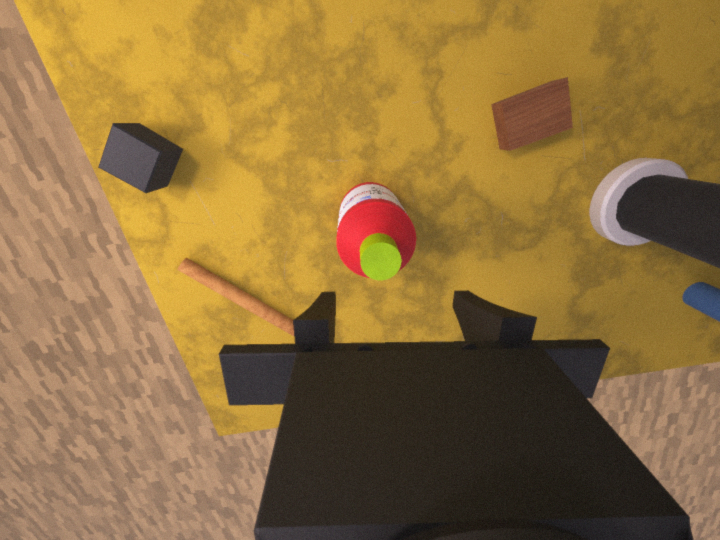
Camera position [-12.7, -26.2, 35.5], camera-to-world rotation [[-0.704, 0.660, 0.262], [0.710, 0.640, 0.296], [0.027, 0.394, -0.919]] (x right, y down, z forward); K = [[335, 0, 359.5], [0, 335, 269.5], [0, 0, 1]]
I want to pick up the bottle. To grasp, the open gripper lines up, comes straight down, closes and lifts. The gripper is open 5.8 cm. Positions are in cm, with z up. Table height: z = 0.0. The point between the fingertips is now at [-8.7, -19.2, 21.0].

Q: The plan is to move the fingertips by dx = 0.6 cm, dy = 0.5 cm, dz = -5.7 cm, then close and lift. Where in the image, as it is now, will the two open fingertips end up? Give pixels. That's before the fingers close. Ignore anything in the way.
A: [338, 269] and [426, 268]

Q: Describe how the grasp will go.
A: The fingers miss it, and close on air.
